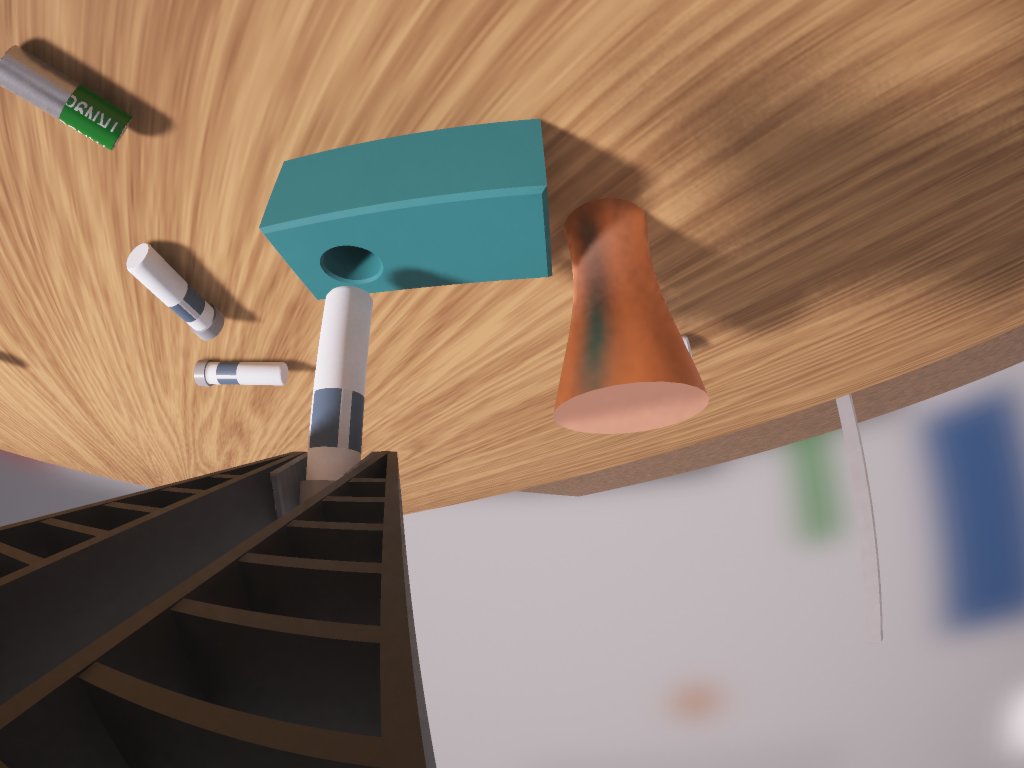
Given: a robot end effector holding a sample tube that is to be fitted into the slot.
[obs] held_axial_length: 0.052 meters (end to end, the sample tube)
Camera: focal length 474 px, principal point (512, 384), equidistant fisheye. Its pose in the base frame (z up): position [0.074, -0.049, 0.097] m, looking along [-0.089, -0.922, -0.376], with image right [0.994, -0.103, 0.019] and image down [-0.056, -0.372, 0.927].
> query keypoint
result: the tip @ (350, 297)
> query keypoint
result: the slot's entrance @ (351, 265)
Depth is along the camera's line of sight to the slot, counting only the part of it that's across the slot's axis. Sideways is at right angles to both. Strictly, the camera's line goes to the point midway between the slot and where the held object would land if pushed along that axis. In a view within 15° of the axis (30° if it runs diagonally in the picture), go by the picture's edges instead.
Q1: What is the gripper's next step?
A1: It's lined up and straight, so slide it straight in.
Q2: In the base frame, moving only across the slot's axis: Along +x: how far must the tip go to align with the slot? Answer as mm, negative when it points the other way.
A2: -1
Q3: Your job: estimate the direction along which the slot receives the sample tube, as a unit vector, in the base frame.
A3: [0.00, 0.00, -1.00]
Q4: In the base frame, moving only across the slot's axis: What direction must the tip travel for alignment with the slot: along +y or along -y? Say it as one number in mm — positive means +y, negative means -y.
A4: 0
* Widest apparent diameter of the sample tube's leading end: 42 px
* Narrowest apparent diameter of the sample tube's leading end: 21 px
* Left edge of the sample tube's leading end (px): (328, 294)
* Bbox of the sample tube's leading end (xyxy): [328, 286, 371, 307]
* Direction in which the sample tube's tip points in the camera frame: [-0.03, -0.94, 0.34]
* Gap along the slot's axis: 10 mm
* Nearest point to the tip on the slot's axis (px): (345, 297)
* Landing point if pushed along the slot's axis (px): (355, 265)
